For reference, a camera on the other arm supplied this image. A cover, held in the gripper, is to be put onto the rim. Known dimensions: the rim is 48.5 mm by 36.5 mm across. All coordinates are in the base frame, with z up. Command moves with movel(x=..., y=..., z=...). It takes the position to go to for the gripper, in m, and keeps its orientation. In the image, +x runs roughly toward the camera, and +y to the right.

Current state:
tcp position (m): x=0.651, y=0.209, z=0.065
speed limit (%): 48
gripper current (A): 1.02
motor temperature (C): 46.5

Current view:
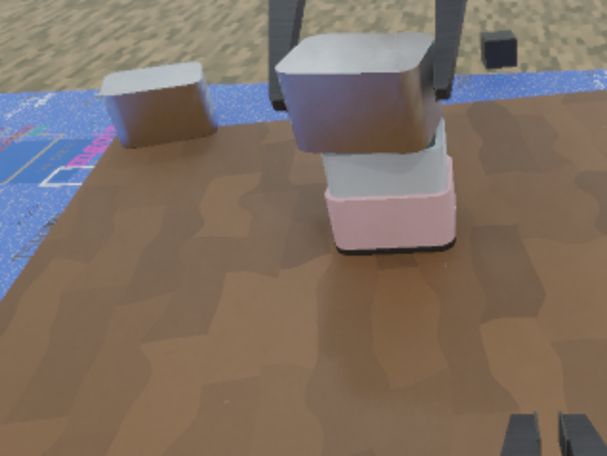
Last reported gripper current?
1.02 A
